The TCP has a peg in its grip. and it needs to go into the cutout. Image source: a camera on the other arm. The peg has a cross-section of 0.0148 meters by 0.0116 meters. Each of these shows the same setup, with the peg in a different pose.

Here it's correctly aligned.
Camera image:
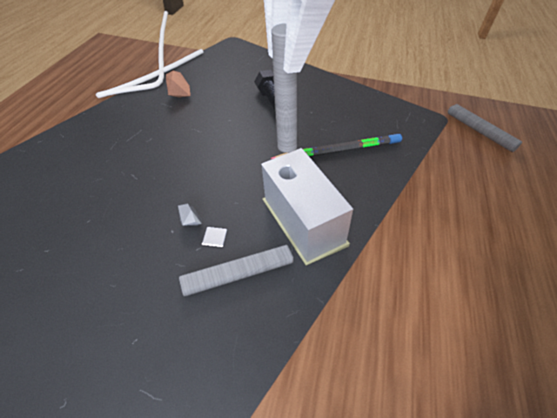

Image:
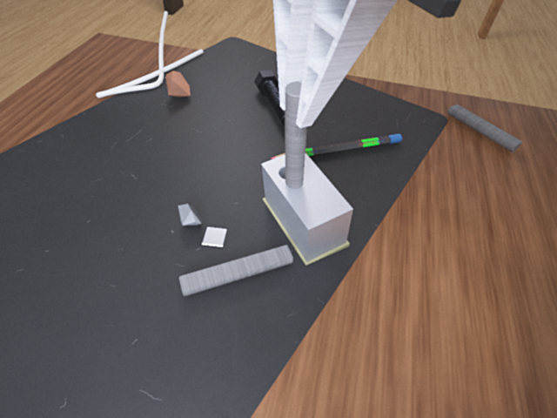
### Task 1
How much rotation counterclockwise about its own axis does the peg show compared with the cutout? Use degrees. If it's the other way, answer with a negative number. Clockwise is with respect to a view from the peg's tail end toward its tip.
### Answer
0
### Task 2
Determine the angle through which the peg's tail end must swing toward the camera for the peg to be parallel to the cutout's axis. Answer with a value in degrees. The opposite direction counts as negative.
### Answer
-3
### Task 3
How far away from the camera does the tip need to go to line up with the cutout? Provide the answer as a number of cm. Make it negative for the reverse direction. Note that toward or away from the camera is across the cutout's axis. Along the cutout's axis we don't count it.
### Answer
1.09
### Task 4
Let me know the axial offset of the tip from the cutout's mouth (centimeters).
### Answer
0.05

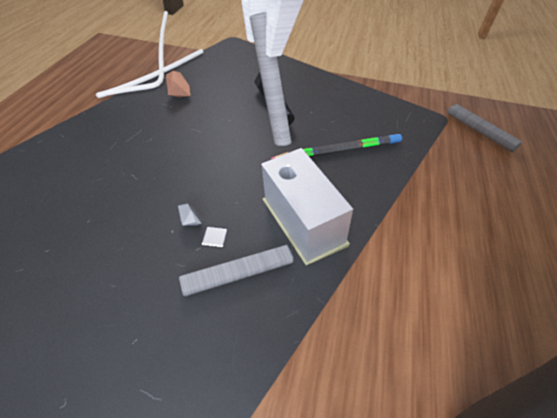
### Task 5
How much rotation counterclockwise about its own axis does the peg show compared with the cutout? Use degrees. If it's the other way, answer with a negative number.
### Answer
-16
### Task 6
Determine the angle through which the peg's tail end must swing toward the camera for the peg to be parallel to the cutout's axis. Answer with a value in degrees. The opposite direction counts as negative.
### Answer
16
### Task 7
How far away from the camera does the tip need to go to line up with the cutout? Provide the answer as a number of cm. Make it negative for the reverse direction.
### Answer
-0.44
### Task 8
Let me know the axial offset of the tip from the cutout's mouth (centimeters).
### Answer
2.80

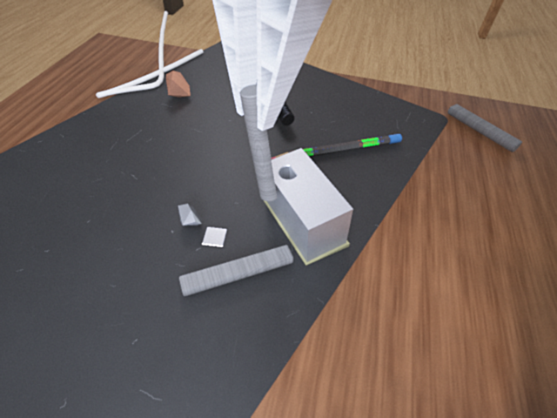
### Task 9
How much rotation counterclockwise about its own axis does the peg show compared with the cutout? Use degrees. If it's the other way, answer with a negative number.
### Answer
-13
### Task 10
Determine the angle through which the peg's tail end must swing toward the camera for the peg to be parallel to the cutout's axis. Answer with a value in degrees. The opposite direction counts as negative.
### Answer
6
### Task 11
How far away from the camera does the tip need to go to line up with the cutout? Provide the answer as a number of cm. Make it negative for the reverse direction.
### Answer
2.34
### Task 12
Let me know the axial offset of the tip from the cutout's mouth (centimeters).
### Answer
0.09

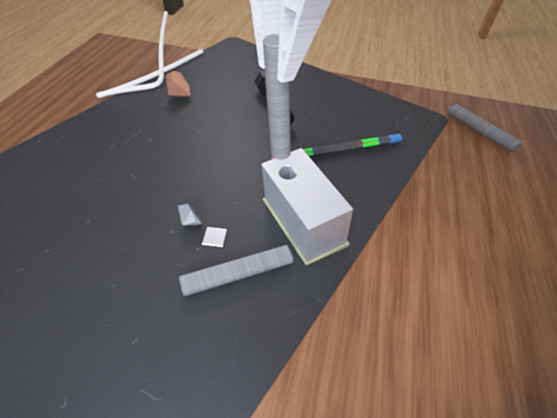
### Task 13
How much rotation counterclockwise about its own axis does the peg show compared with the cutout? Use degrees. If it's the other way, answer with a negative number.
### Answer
8
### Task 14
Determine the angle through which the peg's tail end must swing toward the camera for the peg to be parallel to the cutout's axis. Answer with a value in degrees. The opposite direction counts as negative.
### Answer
0
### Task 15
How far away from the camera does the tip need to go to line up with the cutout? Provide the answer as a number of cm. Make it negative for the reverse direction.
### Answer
0.26
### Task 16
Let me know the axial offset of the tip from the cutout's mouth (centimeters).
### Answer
2.29

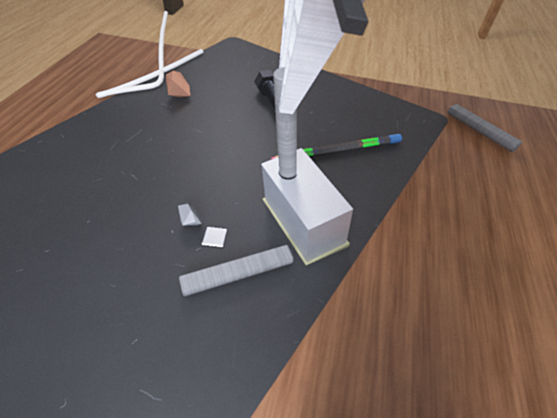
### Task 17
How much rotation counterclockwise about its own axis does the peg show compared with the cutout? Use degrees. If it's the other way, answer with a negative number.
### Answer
0
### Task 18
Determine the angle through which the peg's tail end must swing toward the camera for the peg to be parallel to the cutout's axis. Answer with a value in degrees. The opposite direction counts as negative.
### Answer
0
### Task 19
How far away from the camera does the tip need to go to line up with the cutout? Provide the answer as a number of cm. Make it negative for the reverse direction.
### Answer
-0.01
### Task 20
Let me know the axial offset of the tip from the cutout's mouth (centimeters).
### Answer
0.10

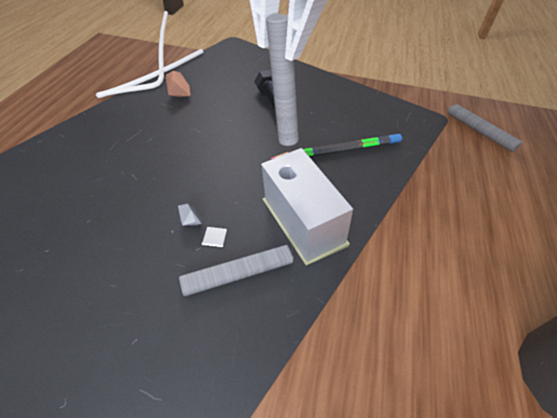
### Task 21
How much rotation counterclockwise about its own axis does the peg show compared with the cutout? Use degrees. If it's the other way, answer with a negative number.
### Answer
22
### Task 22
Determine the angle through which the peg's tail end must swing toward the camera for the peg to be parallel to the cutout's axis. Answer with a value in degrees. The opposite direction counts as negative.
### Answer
6
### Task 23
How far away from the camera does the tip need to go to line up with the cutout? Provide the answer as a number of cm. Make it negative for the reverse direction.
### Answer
-0.50
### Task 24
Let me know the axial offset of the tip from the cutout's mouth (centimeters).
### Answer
2.85

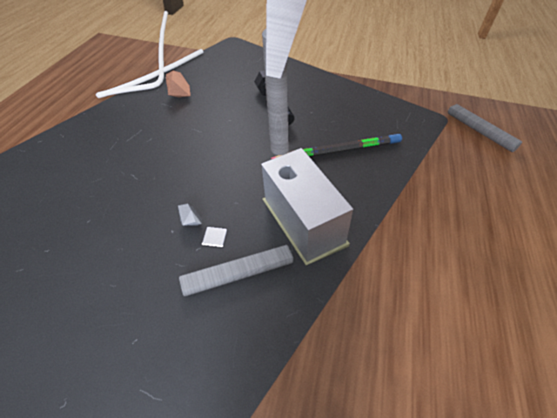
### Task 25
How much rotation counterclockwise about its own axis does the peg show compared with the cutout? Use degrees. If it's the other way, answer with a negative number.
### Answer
-12
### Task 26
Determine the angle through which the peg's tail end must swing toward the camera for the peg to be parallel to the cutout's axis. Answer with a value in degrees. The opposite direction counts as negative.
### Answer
0
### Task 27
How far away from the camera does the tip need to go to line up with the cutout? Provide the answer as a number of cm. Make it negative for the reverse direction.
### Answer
0.20
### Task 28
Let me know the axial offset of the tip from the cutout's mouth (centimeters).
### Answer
2.66
